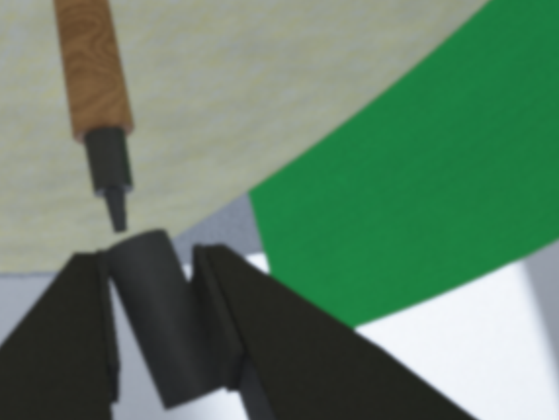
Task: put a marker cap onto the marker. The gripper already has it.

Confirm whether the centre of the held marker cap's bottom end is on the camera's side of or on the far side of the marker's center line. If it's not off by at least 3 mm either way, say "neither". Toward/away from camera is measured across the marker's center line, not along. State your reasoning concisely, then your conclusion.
Leading end at [133, 242], marker at [120, 231]
Gap along the axis ≈ 1.5 mm
Pushed straight on, it lands at [132, 235]
Its miss has a component of 6.5 px away from the camera
Scale that way ≈ 1.14 px/mm
Offset = 6.5 / 1.14 = 5.7 mm
=> far side
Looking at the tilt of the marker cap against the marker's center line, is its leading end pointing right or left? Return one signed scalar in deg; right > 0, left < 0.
-11
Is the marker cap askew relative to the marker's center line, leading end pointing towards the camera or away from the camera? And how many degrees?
0°
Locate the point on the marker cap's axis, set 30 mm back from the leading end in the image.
[191, 377]
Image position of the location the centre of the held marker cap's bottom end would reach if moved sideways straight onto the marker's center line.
[122, 238]
